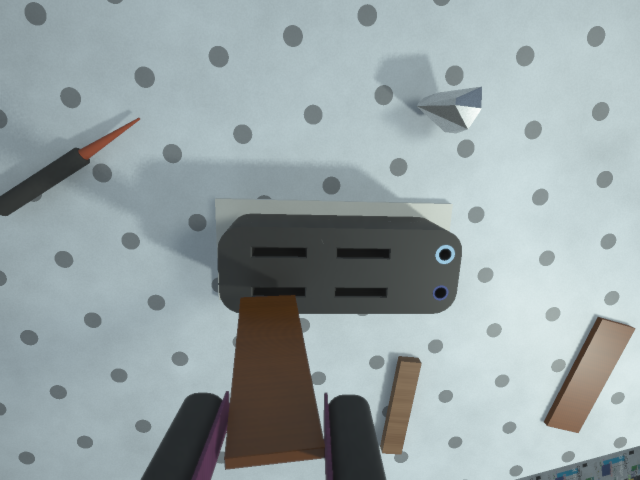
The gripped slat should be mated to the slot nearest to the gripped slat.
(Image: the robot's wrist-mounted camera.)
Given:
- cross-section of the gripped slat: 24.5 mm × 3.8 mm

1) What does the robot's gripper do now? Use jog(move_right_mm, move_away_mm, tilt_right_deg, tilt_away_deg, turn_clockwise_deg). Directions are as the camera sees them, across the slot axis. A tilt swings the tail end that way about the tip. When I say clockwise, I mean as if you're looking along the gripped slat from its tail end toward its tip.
jog(4.3, -1.2, -6, -4, 0)
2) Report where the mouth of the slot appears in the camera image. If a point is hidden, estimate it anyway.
[278, 292]
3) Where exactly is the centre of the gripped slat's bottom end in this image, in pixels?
[268, 299]
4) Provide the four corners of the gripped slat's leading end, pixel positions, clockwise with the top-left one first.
[240, 297], [295, 294], [295, 302], [240, 304]
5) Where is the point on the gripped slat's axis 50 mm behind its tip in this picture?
[271, 373]
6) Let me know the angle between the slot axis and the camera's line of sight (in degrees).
23 deg
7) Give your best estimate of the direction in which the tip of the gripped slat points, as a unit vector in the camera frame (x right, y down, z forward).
[-0.16, -0.32, 0.93]
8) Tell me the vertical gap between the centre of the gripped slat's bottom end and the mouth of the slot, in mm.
8 mm
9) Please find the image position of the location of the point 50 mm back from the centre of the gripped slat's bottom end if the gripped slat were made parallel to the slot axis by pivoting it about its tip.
[256, 362]
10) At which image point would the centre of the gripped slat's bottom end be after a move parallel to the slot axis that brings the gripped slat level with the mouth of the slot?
[269, 293]
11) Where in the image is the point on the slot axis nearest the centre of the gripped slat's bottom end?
[278, 298]
